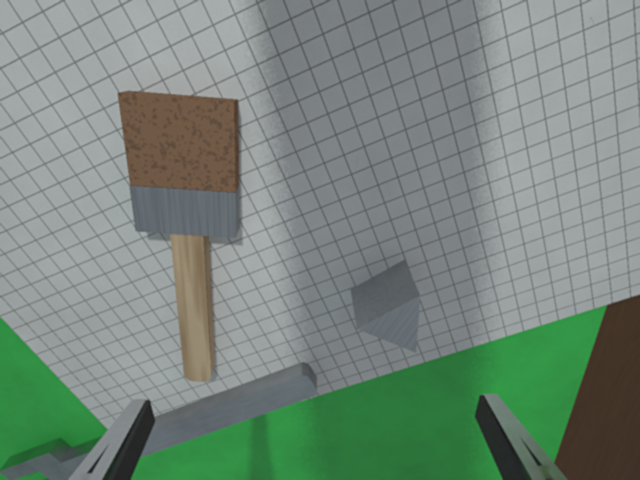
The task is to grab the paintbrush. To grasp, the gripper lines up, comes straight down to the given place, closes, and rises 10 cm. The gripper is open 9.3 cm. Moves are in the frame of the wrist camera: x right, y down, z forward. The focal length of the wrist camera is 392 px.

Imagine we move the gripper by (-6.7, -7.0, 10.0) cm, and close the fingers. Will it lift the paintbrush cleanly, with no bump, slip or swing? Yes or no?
Yes
